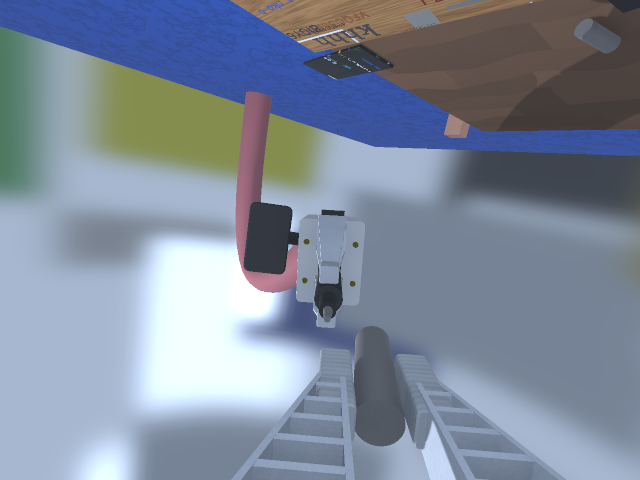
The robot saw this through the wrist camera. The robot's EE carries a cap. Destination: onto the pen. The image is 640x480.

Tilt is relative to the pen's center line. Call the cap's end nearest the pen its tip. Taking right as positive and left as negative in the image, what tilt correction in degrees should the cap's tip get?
-5°
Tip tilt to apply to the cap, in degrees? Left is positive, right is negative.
+5°
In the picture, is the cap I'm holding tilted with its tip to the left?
No
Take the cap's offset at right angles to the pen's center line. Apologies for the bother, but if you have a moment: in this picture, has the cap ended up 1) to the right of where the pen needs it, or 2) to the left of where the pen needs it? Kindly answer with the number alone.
1
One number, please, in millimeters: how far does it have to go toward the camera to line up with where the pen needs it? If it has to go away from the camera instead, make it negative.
+2.2 mm
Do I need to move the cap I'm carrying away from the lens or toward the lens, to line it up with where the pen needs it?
I need to move it toward the lens.
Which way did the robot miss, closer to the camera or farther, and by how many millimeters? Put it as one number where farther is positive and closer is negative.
+2.2 mm
